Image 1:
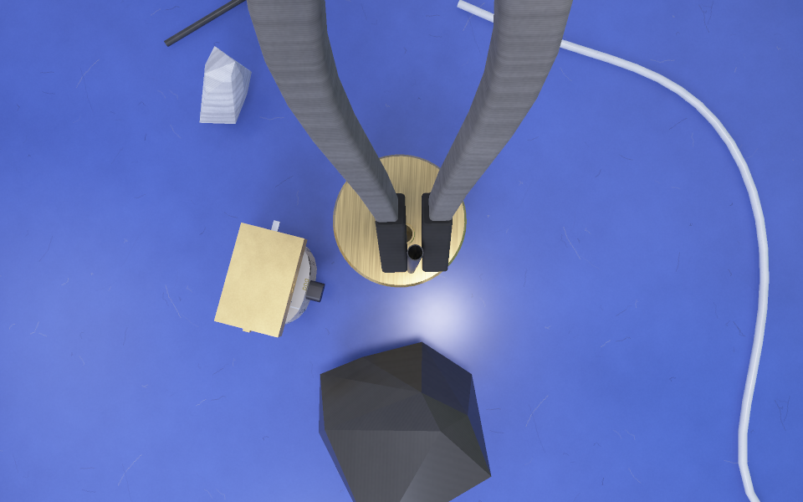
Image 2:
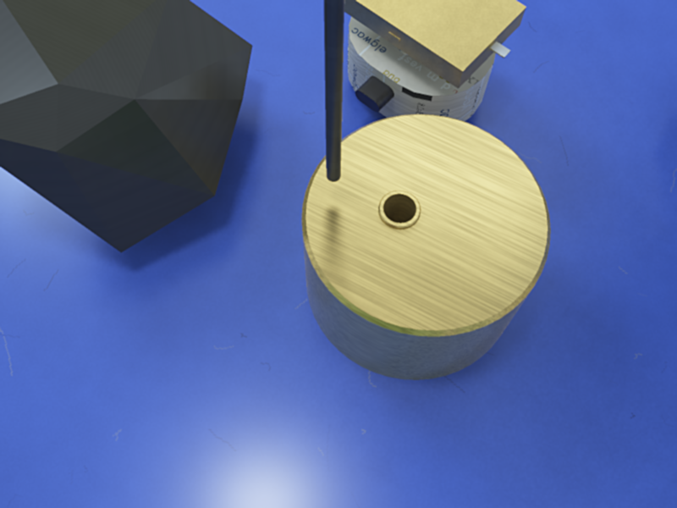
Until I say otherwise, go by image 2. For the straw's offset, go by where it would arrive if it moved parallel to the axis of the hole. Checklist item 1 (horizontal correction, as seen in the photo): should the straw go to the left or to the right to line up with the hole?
Right

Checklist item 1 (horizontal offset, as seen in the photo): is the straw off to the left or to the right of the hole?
Left

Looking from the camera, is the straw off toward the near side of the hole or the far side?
Far side

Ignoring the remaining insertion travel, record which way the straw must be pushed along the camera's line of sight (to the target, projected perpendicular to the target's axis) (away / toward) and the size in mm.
Toward, 3 mm
